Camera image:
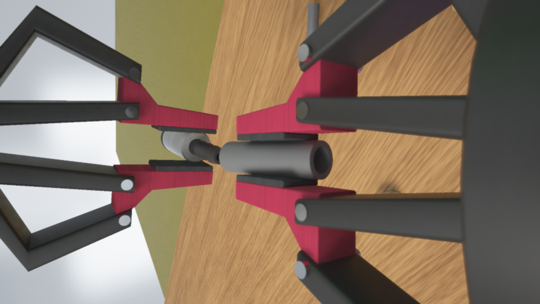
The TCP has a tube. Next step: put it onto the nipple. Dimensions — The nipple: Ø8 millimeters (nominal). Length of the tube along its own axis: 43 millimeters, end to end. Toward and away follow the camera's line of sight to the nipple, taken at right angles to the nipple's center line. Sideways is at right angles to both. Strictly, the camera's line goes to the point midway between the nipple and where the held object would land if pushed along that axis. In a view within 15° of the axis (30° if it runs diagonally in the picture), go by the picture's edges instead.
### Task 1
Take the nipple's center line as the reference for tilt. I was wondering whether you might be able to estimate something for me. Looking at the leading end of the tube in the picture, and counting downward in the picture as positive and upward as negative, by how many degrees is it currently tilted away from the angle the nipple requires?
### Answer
+13°
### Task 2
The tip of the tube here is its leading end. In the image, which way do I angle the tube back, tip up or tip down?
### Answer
Tip up
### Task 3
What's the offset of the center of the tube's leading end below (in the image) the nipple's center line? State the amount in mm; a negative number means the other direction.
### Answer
-2
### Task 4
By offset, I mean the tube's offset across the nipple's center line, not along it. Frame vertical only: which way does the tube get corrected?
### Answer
Toward the bottom
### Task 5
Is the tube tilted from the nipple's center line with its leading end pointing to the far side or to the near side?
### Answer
near side
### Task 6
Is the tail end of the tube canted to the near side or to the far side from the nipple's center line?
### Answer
far side
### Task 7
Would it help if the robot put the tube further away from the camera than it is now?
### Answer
Yes
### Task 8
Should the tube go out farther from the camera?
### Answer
Yes
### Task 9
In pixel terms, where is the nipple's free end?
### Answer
(220, 157)
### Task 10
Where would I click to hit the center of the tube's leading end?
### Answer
(231, 156)
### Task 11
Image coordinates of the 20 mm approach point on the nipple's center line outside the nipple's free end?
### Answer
(243, 167)
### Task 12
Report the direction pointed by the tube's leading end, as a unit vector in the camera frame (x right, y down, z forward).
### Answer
[-0.72, -0.01, 0.69]
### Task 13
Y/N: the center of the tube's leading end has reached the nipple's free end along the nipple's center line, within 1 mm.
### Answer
no
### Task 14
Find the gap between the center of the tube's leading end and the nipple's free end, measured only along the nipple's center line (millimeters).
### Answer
10
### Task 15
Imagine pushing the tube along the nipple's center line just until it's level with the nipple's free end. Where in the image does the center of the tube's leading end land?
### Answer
(220, 152)
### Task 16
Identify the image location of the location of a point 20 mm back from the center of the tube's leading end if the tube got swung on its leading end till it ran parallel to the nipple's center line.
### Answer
(257, 167)
